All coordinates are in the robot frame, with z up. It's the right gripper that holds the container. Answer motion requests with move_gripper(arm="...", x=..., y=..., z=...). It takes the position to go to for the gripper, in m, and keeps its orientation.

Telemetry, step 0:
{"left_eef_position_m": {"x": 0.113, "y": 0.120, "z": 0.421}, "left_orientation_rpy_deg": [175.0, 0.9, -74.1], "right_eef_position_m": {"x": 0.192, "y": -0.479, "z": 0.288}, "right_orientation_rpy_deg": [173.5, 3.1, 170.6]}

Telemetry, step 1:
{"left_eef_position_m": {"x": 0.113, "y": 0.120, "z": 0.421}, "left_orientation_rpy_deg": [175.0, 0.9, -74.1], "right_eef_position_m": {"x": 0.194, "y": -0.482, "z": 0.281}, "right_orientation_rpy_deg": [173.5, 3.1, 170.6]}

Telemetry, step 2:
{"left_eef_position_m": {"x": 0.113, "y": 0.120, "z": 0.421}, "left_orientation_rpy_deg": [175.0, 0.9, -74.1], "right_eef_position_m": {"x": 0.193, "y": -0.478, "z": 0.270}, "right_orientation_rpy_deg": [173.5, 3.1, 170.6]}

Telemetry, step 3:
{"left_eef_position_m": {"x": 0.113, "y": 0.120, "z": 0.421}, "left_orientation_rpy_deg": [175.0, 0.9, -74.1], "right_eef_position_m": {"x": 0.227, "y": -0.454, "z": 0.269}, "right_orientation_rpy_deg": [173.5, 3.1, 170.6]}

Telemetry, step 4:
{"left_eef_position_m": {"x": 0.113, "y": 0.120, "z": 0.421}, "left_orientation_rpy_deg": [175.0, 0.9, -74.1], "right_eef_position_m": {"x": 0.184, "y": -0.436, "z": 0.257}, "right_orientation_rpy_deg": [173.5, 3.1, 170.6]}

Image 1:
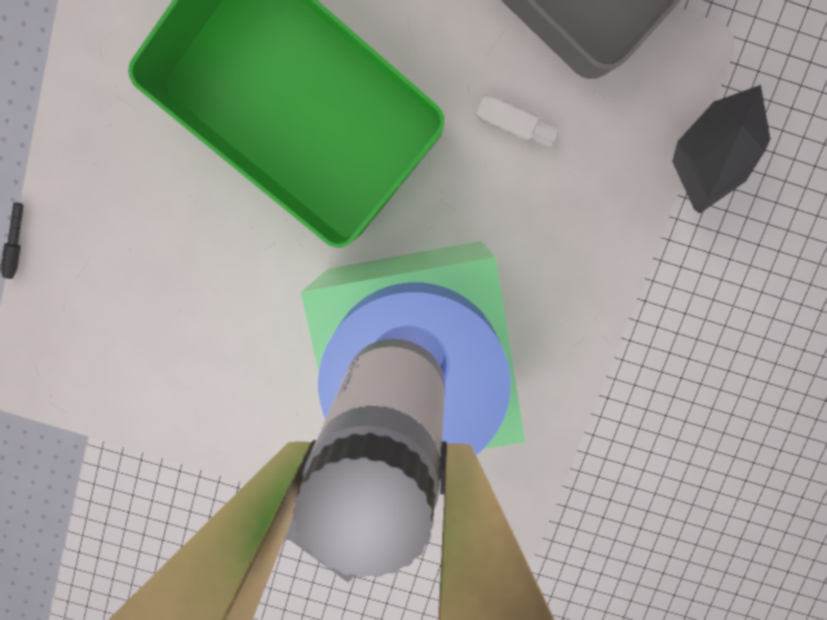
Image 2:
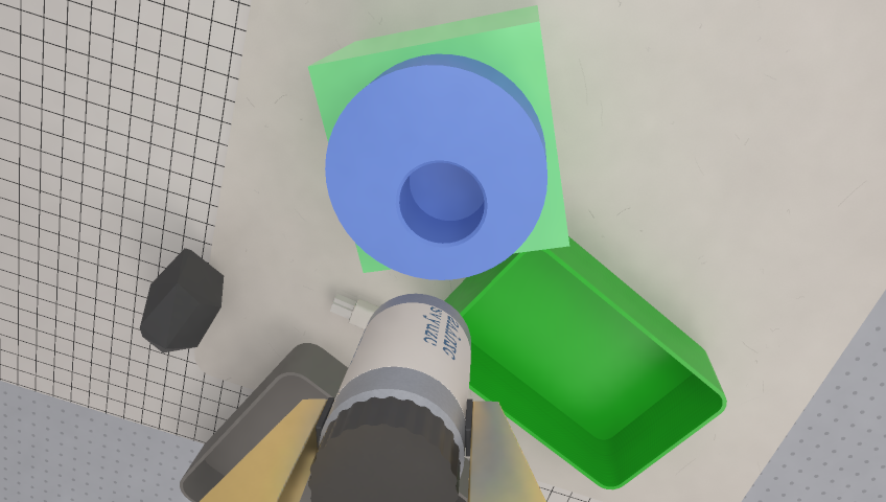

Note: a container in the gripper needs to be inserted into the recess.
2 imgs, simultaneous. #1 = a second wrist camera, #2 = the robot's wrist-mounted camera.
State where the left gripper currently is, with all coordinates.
{"x": 0.113, "y": 0.120, "z": 0.421}

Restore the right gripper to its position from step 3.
move_gripper(arm="right", x=0.227, y=-0.454, z=0.269)

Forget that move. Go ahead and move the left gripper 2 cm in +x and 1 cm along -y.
move_gripper(arm="left", x=0.133, y=0.110, z=0.421)
